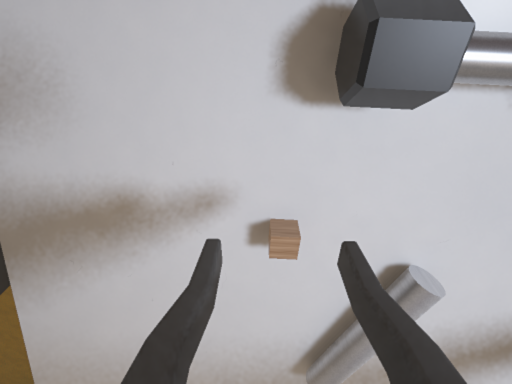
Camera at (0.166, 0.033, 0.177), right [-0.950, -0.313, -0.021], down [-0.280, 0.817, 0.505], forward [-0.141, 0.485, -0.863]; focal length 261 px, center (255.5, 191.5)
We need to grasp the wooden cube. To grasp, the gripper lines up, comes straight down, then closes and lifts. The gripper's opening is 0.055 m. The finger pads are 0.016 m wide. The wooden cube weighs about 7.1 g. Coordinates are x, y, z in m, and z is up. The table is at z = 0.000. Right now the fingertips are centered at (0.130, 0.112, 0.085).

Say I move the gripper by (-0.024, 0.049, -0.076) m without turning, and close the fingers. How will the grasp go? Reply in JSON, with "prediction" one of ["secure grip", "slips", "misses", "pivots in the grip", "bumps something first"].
{"prediction": "secure grip"}

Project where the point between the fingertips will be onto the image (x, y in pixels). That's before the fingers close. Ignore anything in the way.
(280, 235)

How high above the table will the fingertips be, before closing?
0.009 m

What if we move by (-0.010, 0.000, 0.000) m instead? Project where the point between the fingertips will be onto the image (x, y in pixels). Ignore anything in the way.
(299, 257)

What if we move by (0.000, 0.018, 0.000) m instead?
(267, 278)

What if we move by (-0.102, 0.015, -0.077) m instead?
(386, 229)

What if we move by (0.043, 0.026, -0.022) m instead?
(189, 238)

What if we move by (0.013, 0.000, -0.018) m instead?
(254, 222)
